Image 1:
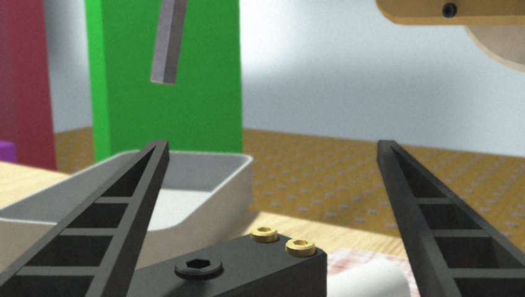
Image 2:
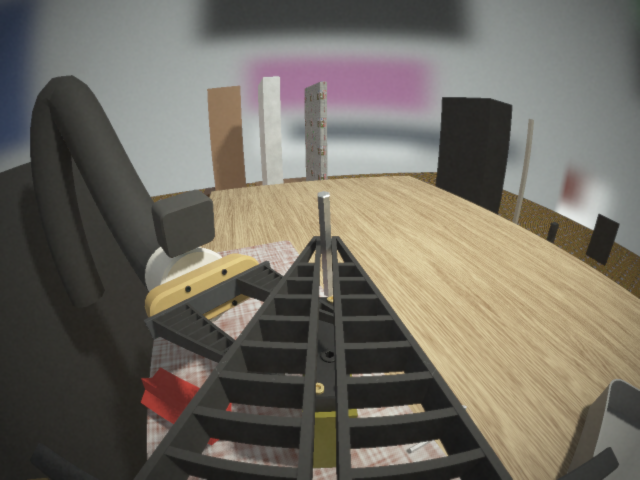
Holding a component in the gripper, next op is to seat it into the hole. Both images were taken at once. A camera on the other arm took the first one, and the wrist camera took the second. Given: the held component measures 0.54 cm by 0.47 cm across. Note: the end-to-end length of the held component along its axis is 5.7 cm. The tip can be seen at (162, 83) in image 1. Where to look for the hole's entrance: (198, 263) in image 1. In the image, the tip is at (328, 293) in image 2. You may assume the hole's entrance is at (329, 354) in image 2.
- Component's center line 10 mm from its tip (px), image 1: (170, 31)
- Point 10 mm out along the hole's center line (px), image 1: (197, 218)
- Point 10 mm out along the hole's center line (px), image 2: (329, 342)
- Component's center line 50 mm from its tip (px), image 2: (324, 208)
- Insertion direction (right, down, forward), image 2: [0.01, 0.90, 0.43]
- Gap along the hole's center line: 39.2 mm
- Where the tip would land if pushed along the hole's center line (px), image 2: (328, 345)
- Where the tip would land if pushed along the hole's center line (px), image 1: (170, 273)

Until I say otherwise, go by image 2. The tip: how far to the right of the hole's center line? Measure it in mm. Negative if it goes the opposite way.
-1.0

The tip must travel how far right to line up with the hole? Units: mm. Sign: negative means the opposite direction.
1.0

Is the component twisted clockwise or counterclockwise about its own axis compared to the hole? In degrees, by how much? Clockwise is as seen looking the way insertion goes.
Clockwise, 3°

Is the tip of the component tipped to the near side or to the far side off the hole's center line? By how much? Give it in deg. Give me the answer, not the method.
Far side, 11°

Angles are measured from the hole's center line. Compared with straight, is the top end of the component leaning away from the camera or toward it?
Toward

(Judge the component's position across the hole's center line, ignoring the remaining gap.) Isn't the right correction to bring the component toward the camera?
Yes

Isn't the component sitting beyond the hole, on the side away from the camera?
Yes

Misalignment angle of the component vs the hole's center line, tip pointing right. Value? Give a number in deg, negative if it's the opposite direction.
2

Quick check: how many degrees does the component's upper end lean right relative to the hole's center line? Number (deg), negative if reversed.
-2

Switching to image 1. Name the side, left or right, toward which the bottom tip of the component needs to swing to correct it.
right
